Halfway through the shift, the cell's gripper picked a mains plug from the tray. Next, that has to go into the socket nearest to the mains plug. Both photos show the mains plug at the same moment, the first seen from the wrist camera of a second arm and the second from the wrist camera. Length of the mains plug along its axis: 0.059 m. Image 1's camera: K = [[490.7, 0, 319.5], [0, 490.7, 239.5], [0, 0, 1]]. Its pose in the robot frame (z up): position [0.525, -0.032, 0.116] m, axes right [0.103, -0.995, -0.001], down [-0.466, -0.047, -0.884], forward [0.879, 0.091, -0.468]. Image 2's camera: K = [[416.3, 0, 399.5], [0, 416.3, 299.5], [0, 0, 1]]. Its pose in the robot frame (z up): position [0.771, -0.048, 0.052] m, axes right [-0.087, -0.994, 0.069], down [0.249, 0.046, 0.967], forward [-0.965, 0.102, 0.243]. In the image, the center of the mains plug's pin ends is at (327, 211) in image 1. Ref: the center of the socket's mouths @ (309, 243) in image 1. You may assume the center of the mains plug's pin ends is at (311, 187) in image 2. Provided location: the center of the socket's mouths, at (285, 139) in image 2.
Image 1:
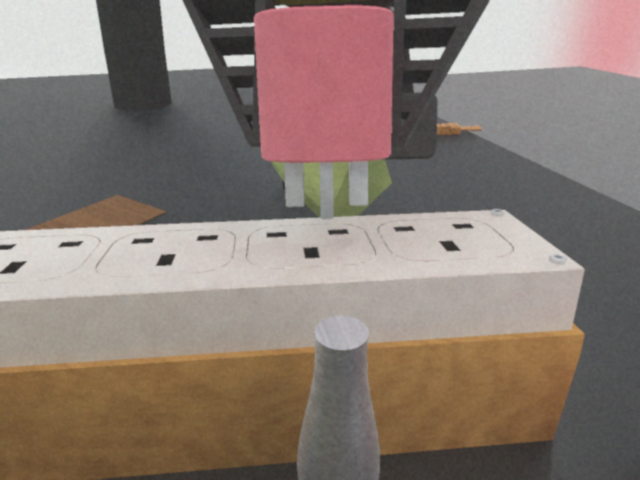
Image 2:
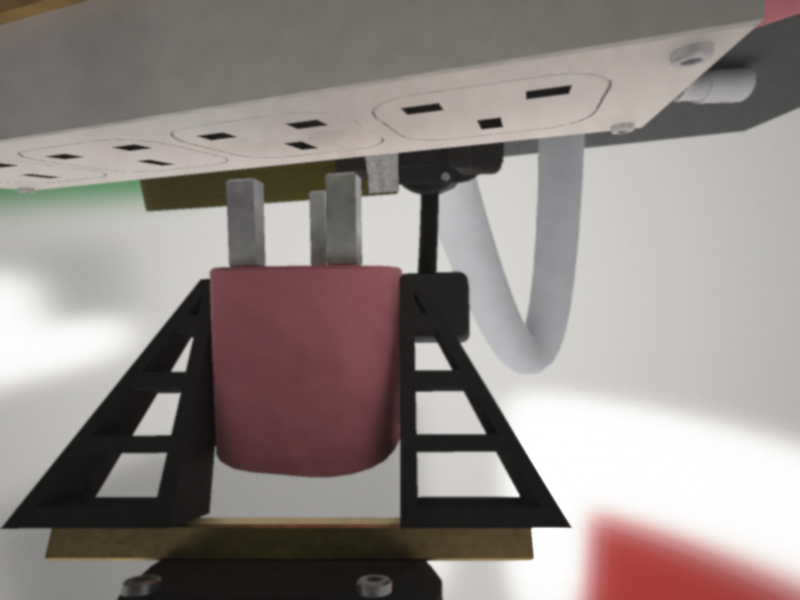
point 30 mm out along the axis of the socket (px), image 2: (295, 268)

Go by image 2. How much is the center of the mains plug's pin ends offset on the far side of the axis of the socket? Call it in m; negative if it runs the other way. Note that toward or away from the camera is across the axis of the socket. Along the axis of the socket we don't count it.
-0.0033
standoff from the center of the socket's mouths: 0.0112 m
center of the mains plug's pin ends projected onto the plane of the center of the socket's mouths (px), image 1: (327, 242)
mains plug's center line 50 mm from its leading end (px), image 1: (324, 50)

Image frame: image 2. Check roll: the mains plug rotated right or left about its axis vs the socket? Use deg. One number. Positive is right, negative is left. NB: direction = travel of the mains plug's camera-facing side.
6

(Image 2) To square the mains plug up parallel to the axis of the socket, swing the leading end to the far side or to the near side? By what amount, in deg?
near side, 5°
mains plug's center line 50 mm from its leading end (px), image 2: (315, 400)

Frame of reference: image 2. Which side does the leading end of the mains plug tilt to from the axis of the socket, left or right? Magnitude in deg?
right, 3°

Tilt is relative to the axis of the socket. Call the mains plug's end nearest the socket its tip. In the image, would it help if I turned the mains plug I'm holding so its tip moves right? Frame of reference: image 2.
No
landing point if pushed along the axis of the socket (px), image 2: (307, 136)
